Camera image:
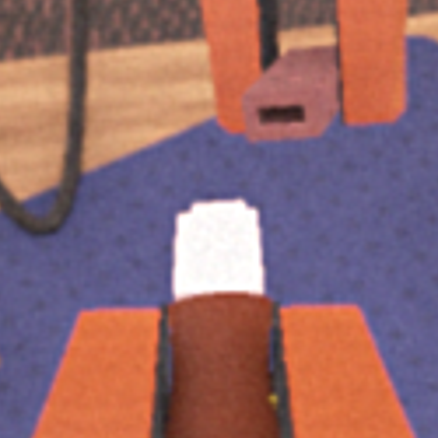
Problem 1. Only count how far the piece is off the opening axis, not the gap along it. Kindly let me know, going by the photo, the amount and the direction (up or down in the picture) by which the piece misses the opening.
Down, 1.3 mm
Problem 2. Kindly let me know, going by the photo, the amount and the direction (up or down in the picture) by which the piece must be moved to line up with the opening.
Up, 1.3 mm
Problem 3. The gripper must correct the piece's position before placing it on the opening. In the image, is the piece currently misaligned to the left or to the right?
To the right
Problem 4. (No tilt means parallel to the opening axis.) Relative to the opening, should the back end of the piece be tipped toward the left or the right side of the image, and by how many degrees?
Toward the left side, 16.4 degrees
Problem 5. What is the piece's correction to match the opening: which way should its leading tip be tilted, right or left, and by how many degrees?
Right, 16.4 degrees
